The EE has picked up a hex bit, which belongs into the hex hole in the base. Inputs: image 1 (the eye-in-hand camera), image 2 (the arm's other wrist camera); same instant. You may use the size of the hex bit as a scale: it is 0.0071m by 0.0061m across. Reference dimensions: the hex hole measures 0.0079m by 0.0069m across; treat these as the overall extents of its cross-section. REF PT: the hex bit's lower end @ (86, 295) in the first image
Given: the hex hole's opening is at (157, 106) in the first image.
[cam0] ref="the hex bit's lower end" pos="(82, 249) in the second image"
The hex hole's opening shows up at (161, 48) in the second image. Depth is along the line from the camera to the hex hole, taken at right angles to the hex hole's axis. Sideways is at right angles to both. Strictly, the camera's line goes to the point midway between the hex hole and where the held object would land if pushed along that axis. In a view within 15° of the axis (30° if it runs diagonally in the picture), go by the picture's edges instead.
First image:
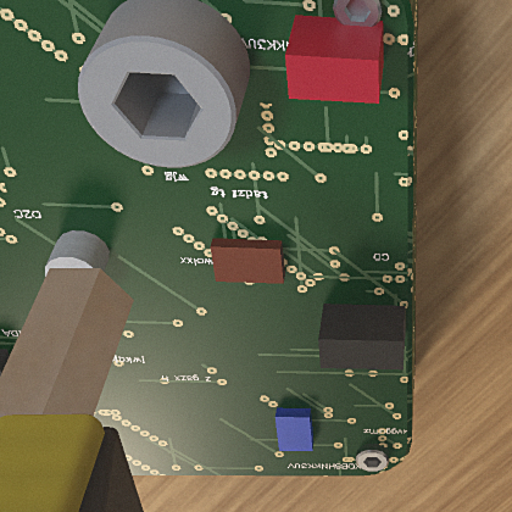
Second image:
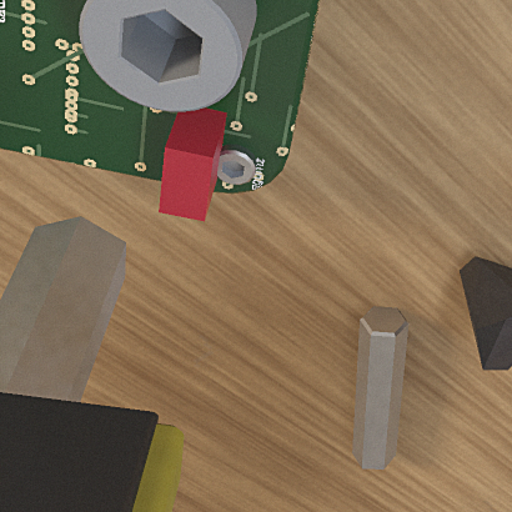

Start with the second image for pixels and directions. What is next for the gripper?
It's lined up and straight, so guide it straight in.
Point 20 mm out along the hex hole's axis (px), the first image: (105, 234)
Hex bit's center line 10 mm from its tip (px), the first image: (48, 390)
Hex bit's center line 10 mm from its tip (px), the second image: (42, 345)
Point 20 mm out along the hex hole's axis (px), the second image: (107, 178)
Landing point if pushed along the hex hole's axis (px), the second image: (162, 54)
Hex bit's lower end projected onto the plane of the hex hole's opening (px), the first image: (163, 105)
